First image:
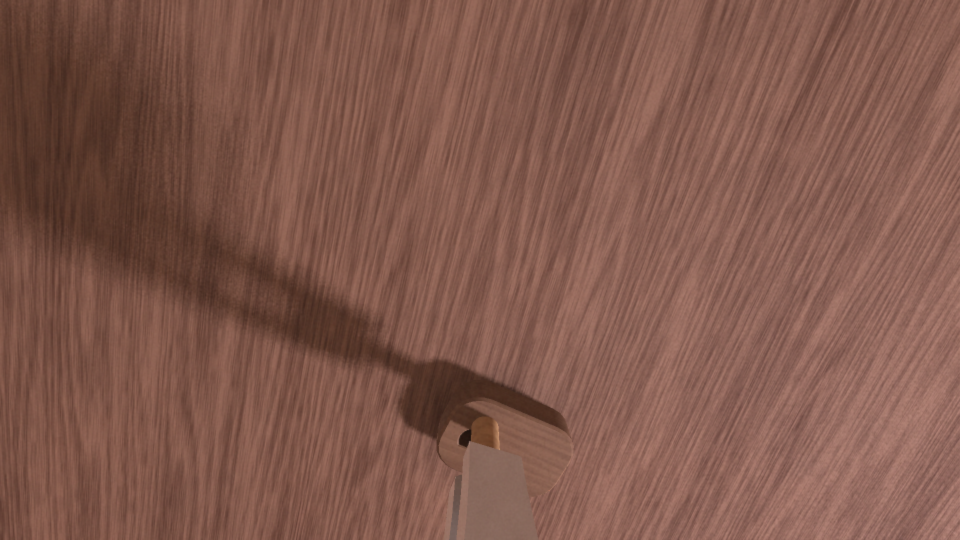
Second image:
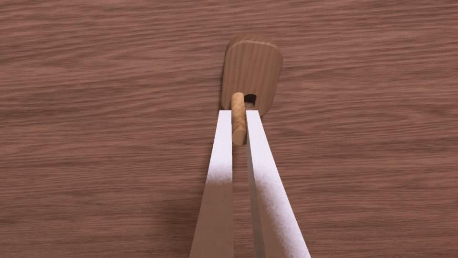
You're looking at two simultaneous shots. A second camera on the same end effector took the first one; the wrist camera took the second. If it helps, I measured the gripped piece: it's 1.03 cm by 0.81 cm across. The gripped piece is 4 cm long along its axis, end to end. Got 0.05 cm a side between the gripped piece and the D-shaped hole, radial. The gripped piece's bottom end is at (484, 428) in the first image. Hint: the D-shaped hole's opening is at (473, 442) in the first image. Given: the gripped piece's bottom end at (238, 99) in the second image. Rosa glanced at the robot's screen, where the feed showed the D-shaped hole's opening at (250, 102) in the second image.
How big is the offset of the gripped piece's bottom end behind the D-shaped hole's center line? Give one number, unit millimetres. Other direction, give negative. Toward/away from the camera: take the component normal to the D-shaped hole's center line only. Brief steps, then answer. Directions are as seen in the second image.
The second image: tip at (238, 99), D-shaped hole at (250, 102)
The first image: tip at (484, 428), D-shaped hole at (473, 442)
Let g be the gap along the axis, d the offset away from the second image's camera, and s the offset to the right in the second image
s ≈ -7.4 mm
In the second image it looks -3.0 mm out along the axis: 0.51 g + 0.86 d + 0.04 s = -3.0
In the first image it looks -5.3 mm out along the axis: 0.6 g - 0.14 d + 0.79 s = -5.3
Solving: g = 0.2 mm, d = -3.2 mm
Final answer: -3.2

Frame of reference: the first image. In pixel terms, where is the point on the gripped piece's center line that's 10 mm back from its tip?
(485, 444)

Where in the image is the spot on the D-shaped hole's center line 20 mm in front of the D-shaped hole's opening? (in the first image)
(472, 479)

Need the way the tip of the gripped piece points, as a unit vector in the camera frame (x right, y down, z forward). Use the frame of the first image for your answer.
[0.00, -0.28, 0.96]

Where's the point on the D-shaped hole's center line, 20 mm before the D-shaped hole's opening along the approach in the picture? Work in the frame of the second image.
(252, 118)

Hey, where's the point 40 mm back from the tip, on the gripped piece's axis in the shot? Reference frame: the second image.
(241, 137)

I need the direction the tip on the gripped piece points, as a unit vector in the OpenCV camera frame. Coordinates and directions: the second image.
[0.00, -0.61, 0.80]

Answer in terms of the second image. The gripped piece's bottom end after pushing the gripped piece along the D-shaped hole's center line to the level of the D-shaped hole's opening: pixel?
(238, 99)

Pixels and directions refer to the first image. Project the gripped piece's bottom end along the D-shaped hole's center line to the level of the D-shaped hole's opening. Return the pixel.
(484, 427)

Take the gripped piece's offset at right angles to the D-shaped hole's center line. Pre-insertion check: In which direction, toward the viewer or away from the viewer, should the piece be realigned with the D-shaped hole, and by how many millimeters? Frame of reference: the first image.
Away from the viewer, 6.7 mm
